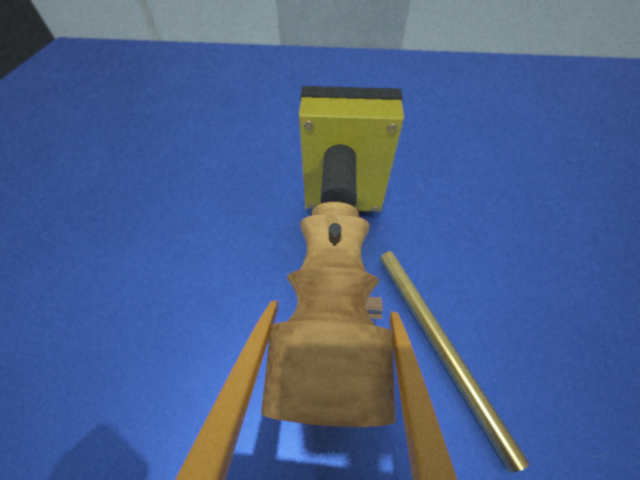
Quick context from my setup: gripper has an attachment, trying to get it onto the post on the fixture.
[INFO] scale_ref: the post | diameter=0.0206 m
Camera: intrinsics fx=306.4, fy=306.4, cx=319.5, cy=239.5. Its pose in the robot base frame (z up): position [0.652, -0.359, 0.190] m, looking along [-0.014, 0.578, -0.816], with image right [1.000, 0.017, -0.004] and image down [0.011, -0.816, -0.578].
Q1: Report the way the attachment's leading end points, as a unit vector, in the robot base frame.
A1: [0.04, 0.98, 0.21]
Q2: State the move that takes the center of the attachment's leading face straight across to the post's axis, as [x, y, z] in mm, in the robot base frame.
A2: [1.6, -0.1, -2.4]
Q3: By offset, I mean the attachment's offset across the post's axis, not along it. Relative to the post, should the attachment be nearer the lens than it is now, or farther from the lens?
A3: Farther
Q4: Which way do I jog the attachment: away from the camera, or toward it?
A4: away
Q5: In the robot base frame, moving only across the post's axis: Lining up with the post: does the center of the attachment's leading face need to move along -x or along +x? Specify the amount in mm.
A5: +x, 1.6 mm
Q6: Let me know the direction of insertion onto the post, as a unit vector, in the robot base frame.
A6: [0.04, 1.00, 0.00]
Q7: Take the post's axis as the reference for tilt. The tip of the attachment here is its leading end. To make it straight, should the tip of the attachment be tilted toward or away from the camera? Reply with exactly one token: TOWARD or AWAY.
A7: AWAY
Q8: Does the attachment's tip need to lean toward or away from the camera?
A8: It needs to lean away from the camera.
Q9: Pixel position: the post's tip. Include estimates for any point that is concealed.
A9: (338, 200)
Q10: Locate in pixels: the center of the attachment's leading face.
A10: (335, 213)
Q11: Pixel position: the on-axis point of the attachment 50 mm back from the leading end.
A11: (331, 307)
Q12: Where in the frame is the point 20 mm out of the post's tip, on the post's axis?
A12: (337, 228)
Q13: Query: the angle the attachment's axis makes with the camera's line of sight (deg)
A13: 61.6 degrees
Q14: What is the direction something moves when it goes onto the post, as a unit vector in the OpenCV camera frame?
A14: [0.06, -0.81, 0.58]
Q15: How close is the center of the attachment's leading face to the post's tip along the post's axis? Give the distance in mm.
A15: 11.7 mm
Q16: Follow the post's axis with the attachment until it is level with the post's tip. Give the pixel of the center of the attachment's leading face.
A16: (335, 197)
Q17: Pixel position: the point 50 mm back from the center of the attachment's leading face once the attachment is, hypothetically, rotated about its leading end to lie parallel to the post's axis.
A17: (331, 300)
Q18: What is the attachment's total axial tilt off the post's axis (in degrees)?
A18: 11.9 degrees
